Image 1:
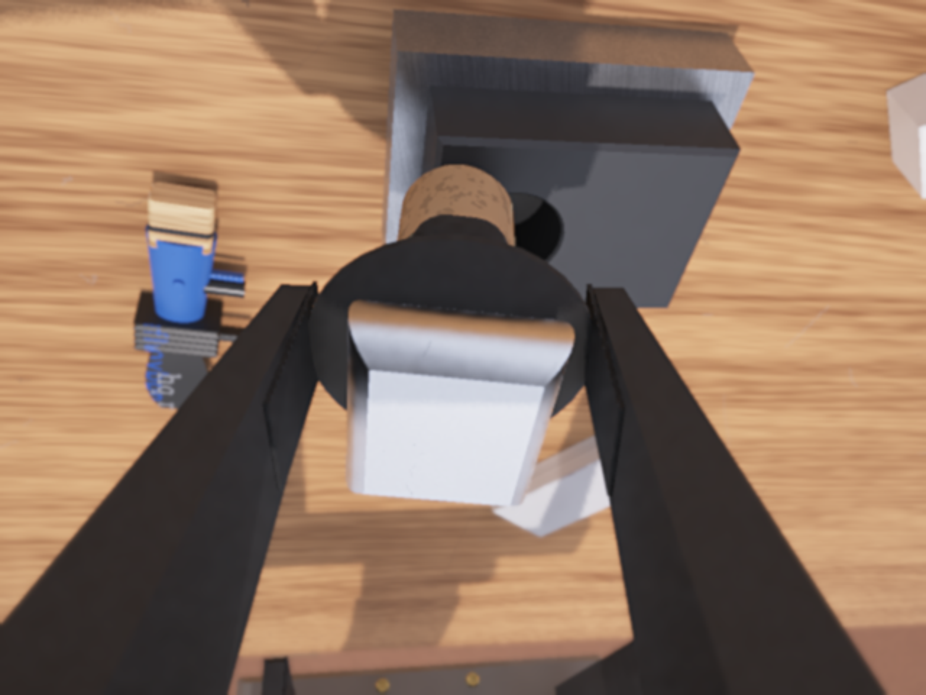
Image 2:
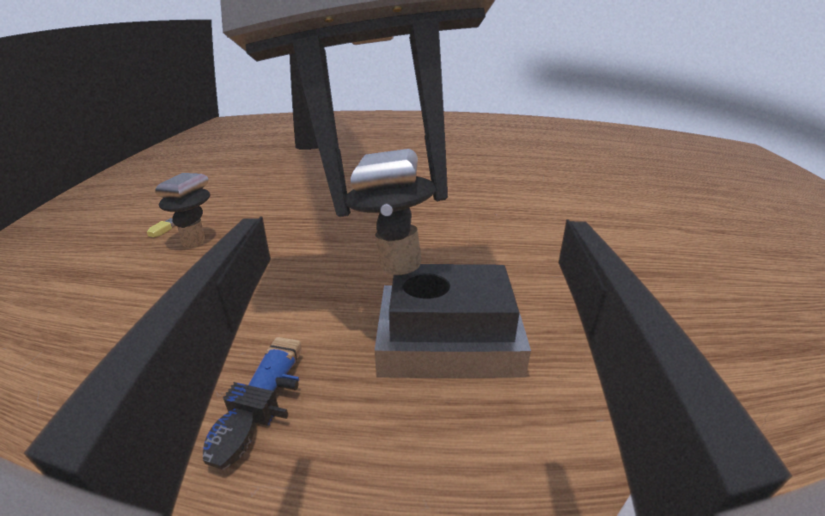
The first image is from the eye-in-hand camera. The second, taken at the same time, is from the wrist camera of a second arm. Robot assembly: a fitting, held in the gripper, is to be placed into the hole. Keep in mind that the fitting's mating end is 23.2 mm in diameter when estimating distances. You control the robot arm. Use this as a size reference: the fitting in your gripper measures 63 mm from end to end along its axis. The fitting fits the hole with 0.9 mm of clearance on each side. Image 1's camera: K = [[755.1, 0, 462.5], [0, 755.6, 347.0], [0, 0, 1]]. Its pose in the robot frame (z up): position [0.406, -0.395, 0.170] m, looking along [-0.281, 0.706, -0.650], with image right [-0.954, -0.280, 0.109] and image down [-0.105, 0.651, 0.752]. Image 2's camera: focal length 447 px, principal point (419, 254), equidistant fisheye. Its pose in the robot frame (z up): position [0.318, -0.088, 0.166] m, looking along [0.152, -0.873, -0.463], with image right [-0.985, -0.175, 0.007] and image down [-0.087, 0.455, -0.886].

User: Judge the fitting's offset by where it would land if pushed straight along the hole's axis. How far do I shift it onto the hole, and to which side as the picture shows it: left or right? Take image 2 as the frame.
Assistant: 13.4 mm to the right
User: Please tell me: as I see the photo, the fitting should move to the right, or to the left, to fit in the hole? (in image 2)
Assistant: To the right
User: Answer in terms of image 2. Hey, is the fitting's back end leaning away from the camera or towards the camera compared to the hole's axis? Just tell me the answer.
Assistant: away
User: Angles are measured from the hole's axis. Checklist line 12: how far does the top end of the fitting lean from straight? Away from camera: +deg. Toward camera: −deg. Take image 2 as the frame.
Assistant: 3.6°
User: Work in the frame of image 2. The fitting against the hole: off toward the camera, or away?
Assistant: away
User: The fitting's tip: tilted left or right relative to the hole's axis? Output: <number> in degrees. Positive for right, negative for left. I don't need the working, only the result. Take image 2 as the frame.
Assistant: 7.7
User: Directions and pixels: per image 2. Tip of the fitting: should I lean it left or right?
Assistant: Left.
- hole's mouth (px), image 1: (507, 239)
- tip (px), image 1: (457, 207)
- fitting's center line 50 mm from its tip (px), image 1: (449, 383)
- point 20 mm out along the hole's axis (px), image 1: (521, 301)
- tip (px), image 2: (401, 266)
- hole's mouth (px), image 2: (426, 285)
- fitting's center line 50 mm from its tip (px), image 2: (388, 180)
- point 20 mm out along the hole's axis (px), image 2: (426, 252)
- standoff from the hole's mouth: 0.47 cm
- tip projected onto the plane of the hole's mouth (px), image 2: (401, 273)
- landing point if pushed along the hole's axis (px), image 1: (454, 193)
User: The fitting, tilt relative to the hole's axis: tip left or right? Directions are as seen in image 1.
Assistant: right
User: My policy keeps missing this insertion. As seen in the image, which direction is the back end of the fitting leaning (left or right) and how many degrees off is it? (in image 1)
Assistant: Left, 6.5 degrees
